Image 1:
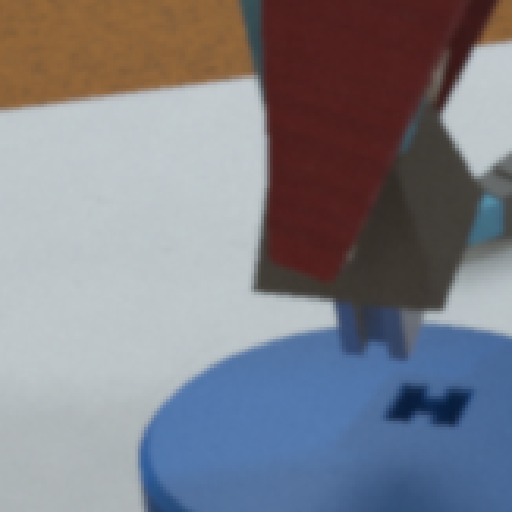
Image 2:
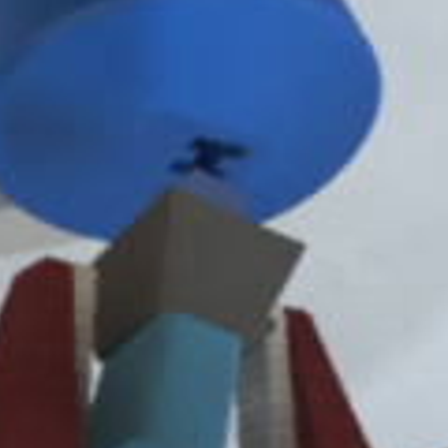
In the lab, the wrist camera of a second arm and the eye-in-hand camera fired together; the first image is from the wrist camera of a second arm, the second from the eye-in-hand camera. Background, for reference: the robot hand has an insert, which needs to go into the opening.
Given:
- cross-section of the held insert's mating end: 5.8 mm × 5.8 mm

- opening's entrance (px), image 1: (428, 404)
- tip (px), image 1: (385, 333)
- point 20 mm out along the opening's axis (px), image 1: (422, 192)
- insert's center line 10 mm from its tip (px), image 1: (370, 249)
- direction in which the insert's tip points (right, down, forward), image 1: [0.19, 0.60, 0.78]
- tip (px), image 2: (205, 195)
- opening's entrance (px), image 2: (206, 162)
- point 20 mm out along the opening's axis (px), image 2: (253, 296)
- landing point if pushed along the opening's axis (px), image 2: (188, 140)
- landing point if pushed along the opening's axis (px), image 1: (389, 422)
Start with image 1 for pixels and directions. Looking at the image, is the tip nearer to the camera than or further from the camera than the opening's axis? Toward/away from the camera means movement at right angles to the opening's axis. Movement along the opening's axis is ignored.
nearer
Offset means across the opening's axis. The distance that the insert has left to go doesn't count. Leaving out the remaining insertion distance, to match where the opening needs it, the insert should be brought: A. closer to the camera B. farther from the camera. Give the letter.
B
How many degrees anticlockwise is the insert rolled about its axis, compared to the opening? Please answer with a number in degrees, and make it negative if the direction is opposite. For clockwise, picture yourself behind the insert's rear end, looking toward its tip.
-1
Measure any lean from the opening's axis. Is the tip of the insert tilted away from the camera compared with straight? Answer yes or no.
yes
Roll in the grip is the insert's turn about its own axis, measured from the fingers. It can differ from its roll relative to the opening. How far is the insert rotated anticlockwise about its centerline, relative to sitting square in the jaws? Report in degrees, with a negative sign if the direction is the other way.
0
